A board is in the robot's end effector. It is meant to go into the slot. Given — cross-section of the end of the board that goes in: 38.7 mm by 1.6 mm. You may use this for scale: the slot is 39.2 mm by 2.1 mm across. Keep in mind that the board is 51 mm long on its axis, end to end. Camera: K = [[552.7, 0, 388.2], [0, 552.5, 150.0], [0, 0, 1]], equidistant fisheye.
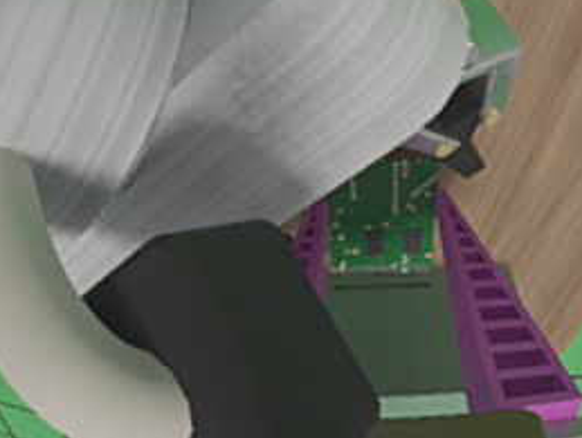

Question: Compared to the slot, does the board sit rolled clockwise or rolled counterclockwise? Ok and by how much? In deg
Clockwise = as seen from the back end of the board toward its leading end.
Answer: 0°

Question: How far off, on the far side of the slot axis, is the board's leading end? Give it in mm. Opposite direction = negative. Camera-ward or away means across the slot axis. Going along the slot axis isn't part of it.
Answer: 0.0
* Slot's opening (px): (382, 286)
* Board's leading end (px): (381, 271)
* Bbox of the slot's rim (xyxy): [332, 282, 431, 289]
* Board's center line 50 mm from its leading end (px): (381, 163)
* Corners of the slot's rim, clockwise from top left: (333, 285), (430, 282), (431, 286), (332, 289)
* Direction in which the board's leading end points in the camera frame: [0.00, 0.85, 0.52]
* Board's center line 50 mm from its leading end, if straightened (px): (381, 163)
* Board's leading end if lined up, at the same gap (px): (381, 271)
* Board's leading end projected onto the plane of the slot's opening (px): (382, 286)
